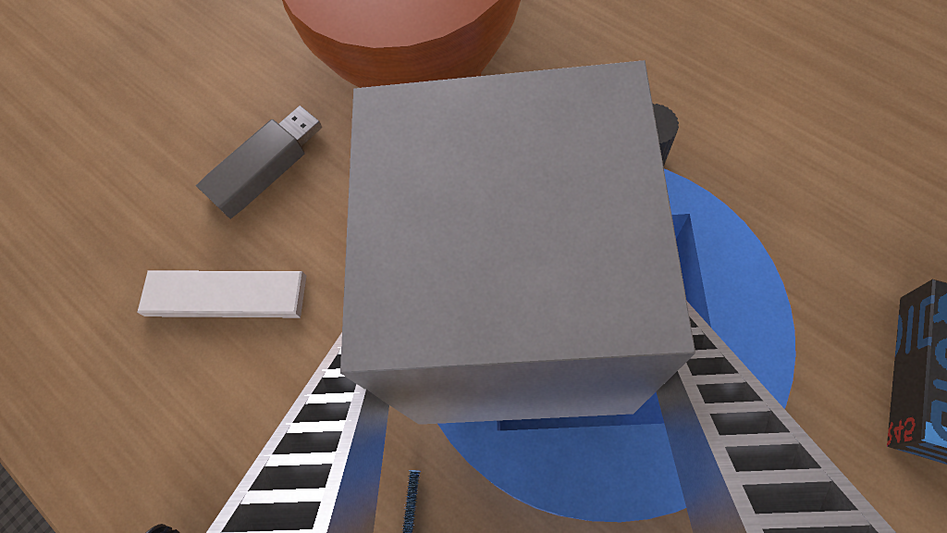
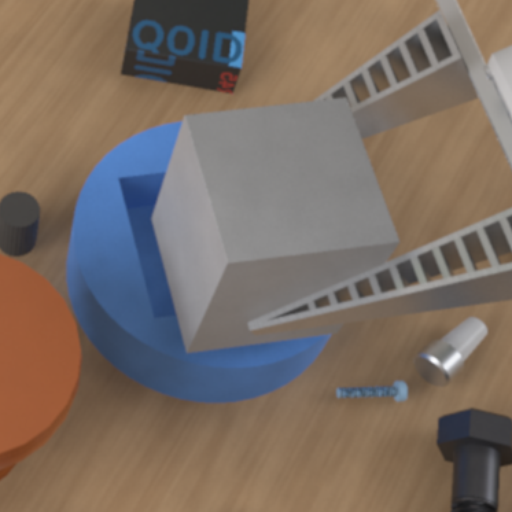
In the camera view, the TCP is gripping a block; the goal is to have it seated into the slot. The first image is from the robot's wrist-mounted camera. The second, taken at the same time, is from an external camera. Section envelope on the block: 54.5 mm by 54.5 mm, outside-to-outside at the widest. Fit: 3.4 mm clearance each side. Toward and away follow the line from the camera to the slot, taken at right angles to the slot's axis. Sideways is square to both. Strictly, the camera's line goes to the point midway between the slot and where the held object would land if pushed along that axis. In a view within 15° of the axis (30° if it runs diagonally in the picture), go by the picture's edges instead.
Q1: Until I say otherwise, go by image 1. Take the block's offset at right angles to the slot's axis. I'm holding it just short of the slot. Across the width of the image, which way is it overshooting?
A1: To the left.

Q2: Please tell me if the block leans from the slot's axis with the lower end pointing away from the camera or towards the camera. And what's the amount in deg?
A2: 1° away

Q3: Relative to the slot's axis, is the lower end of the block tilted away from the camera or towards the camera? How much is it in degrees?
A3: 1° away

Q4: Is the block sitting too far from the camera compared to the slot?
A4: No

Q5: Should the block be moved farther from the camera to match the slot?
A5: Yes

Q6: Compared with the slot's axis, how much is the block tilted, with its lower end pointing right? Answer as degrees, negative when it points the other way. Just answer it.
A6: +1
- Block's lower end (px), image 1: (517, 316)
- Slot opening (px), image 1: (598, 316)
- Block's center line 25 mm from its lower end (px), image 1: (514, 286)
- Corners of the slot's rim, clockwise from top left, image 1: (487, 227), (689, 213), (728, 420), (497, 430)
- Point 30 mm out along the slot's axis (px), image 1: (612, 278)
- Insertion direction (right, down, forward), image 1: [0.08, 0.38, 0.92]
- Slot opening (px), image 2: (214, 235)
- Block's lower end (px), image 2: (242, 274)
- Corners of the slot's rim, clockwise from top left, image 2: (118, 177), (270, 159), (316, 296), (154, 318)
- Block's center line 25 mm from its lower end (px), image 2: (258, 241)
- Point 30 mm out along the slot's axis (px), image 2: (230, 192)
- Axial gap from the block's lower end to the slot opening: 10.5 mm
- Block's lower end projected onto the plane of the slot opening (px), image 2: (236, 288)
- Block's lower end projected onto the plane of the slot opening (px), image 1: (518, 327)
